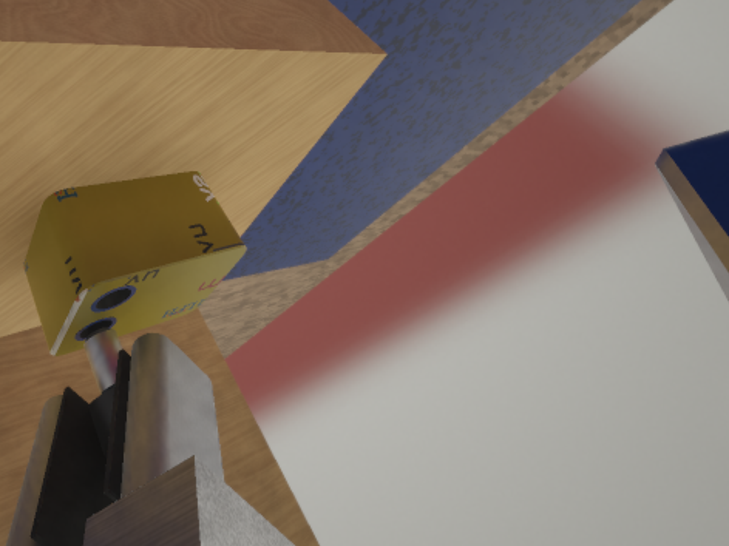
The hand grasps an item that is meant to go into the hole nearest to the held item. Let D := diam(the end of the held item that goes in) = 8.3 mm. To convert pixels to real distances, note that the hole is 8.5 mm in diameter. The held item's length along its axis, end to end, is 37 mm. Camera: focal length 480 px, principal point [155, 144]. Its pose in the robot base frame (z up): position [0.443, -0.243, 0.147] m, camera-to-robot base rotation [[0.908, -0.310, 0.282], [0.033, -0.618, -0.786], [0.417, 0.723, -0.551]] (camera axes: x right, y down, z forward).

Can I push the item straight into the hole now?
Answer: Yes. It's lined up and straight, so guide it straight in.
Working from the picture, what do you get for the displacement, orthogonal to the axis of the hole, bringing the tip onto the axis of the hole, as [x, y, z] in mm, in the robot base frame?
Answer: [-0.1, -0.1, 0.0]
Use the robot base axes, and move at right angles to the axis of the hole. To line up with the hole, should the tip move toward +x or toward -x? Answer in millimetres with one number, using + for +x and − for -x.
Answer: -0.1
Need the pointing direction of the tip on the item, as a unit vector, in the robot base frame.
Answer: [0.00, 0.00, -1.00]
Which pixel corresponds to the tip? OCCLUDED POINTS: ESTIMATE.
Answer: [98, 333]
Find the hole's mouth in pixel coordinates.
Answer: [96, 329]
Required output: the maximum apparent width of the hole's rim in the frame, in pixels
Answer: 36
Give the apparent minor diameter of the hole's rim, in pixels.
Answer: 11
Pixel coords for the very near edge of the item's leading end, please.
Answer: [96, 330]
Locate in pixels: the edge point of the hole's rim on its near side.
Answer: [94, 323]
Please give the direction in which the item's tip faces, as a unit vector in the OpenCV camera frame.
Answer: [-0.42, -0.72, 0.55]
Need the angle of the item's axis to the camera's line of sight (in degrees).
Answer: 73
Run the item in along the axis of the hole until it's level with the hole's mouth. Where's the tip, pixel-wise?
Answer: [96, 328]
